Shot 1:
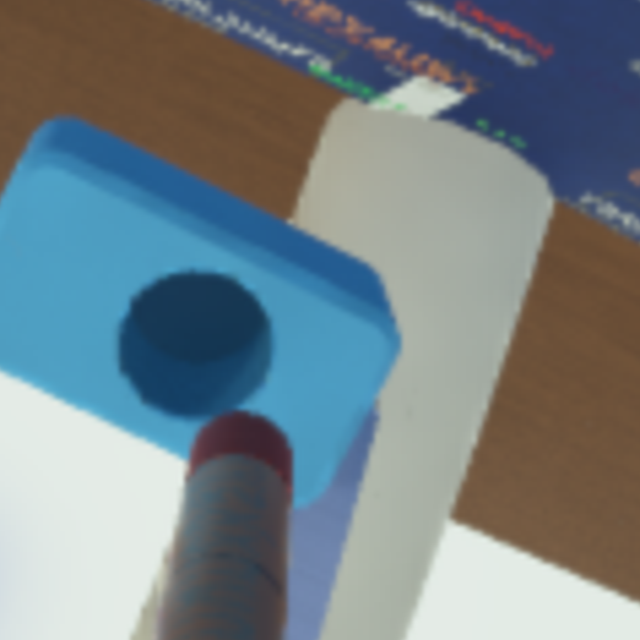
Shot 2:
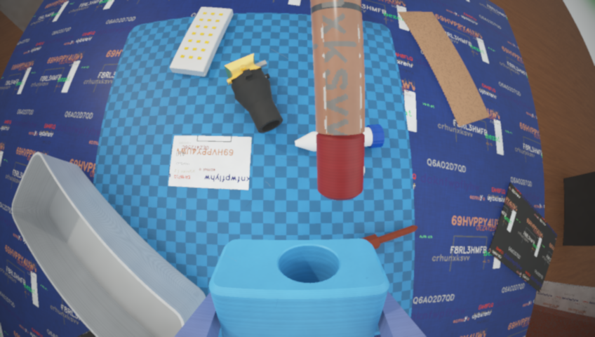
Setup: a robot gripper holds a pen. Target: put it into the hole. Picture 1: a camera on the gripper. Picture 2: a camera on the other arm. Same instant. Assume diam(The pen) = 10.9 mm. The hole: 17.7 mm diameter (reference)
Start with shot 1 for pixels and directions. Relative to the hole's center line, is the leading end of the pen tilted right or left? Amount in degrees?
2.9° right
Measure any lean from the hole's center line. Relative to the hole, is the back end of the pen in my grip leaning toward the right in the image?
No
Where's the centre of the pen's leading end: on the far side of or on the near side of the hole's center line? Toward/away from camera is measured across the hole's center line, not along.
Far side
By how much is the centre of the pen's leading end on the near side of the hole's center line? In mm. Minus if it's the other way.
-6
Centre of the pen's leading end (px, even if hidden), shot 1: x=241, y=458
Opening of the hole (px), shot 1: x=196, y=345
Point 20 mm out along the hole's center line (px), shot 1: x=194, y=396
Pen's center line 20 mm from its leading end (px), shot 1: x=233, y=526
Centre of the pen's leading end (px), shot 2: x=340, y=192
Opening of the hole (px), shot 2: x=309, y=261
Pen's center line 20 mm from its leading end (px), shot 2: x=340, y=107
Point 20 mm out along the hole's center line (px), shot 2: x=310, y=198
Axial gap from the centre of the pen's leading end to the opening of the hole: 23 mm
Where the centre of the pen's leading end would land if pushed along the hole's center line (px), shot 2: x=334, y=267
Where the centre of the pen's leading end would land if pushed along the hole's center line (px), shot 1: x=239, y=394
